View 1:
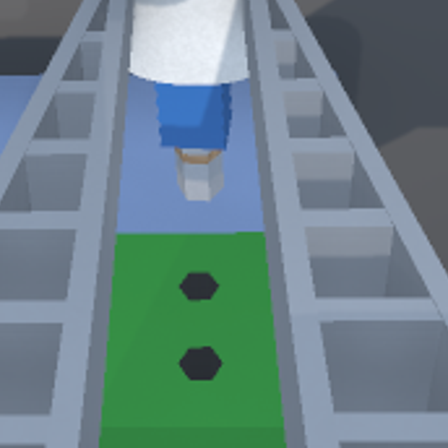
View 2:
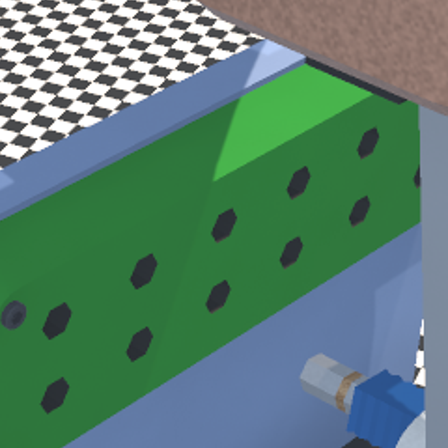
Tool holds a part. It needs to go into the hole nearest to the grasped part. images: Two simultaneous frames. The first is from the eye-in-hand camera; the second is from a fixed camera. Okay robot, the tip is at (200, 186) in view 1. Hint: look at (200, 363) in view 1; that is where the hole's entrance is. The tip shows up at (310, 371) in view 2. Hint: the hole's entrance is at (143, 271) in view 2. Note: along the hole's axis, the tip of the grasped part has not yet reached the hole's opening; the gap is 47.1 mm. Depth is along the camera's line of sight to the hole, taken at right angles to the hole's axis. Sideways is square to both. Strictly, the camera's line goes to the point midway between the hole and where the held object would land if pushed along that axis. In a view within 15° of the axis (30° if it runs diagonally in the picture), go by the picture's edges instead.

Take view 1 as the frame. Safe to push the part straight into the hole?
No. Swing the part's rear end 3 deg right, pivoting on its tip. Twist it 9 deg counterclockwise, as seen from its rear end. Then push it straight in.
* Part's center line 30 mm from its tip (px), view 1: (191, 50)
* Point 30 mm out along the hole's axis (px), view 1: (200, 256)
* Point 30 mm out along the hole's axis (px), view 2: (247, 333)
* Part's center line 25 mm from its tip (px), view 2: (415, 425)
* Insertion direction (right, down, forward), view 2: [-0.65, -0.36, 0.68]
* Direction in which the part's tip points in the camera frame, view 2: [-0.68, -0.32, 0.66]
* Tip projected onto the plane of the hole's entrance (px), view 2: (143, 271)
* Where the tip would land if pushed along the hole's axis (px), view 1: (201, 363)
